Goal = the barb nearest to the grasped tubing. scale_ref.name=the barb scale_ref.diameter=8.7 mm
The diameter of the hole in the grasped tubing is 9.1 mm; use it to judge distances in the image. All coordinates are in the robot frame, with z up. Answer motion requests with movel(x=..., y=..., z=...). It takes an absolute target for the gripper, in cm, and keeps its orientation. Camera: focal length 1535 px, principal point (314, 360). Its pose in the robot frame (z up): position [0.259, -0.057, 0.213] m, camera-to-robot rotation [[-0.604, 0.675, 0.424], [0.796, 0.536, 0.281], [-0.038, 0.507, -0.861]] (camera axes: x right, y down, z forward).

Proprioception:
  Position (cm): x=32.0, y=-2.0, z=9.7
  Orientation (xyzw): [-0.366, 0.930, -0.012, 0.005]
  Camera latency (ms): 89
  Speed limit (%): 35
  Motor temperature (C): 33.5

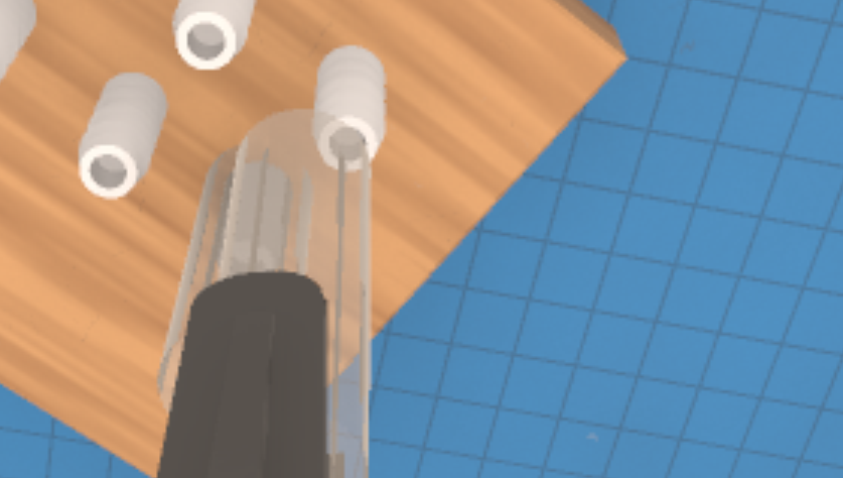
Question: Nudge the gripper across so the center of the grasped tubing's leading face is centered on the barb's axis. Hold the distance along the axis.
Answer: movel(x=31.9, y=-1.5, z=9.7)
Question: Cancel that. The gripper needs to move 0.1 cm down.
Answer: movel(x=32.0, y=-2.0, z=9.6)
